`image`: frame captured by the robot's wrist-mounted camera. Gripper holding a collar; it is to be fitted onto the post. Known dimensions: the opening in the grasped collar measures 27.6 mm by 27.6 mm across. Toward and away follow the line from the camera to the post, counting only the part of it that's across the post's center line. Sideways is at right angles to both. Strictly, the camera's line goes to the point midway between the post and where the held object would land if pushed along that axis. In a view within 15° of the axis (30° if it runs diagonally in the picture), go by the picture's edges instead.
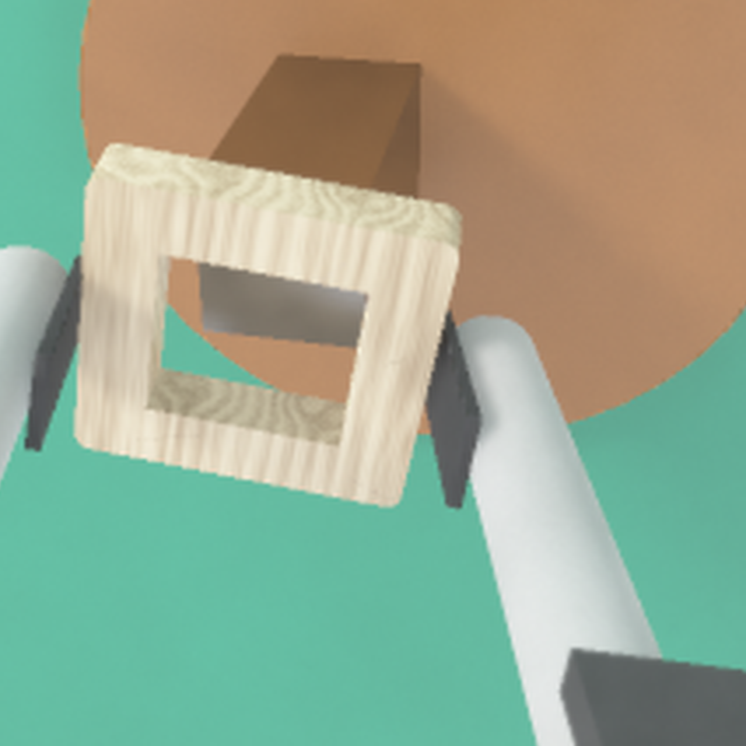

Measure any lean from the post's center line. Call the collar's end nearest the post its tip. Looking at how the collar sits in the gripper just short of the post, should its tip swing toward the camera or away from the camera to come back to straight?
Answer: Its tip should swing 3.1° away from the camera.
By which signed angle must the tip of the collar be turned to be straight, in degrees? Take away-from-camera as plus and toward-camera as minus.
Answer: +3.1°
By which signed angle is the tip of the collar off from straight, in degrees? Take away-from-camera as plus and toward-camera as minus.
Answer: -3.1°
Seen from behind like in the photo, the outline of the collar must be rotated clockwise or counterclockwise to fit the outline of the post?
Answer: counterclockwise
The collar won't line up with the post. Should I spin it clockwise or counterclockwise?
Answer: Spin it 9.8° counterclockwise.
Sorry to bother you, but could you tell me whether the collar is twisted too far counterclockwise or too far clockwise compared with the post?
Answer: Clockwise
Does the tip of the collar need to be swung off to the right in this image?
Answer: Yes.
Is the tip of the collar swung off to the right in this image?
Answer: No.
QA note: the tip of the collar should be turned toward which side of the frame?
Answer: Right
